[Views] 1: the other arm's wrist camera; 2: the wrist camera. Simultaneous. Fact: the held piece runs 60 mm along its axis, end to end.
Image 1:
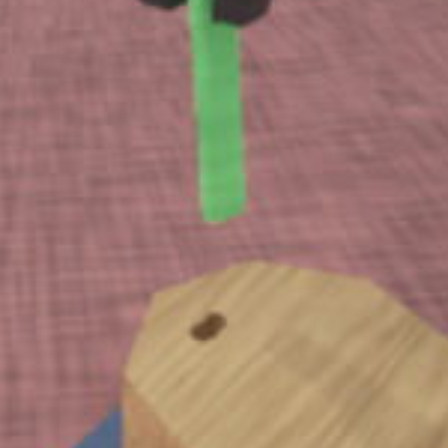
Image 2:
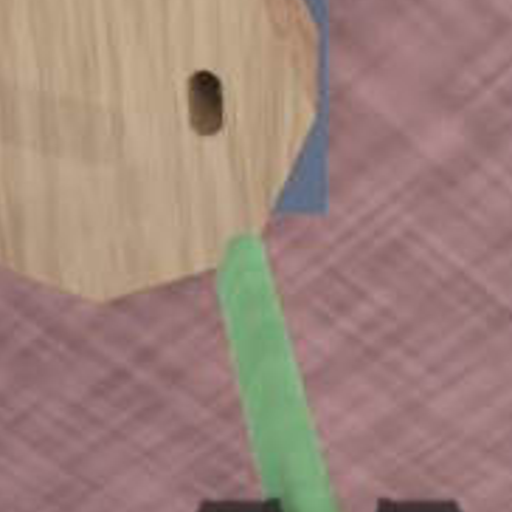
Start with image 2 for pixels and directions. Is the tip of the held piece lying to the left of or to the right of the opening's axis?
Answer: right
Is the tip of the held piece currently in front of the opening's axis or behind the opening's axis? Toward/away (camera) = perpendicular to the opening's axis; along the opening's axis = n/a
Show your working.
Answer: Image 2: tip at (237, 258), opening at (204, 105)
Image 1: tip at (224, 215), opening at (209, 325)
Let g be the gap along the axis, d the offset away from image 2's camera, and s the offset to the right in image 2
s ≈ 7.5 mm
In image 2 it looks 17.4 mm out along the axis: 0.49 g + 0.87 d - 0.05 s = 17.4
In image 1 it looks 22.4 mm out along the axis: 0.76 g + 0.5 d + 0.42 s = 22.4
Solving: g = 18.9 mm, d = 9.8 mm
Answer: behind
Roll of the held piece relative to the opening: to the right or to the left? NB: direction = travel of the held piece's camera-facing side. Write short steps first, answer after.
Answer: Across its tip, its midline runs from (224, 257) to (251, 260)
Matched to the opening, that would run from (223, 260) to (251, 257)
So it's rolled about 17° to the right
Answer: right
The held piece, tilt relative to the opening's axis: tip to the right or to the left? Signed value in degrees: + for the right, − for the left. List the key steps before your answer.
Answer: Tip at (237, 258)
30 mm back along its center line: (285, 450)
If it were straight, that would be at (216, 435)
The difference has a component of 71.7 px to the right
At about 10.04 px/mm, that's 71.7 / 10.04 = 7.1 mm
Its tail end leans asin(7.1 / 30) = 14° that way, so its tip points to the left
Answer: -14
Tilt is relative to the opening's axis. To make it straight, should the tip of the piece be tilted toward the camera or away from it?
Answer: The tip should be tilted 3° away from the camera.
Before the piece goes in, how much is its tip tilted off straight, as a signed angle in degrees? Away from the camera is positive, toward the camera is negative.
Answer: -3°
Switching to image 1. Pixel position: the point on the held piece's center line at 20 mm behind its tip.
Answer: (219, 117)
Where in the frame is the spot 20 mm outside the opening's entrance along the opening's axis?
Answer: (218, 245)
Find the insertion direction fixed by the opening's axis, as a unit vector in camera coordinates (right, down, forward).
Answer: [0.03, 0.80, 0.60]
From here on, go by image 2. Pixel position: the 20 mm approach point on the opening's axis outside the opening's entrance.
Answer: (186, 187)
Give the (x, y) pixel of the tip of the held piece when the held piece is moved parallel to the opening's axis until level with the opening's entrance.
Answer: (248, 177)
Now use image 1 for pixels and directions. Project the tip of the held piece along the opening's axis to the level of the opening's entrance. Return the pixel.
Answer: (216, 288)
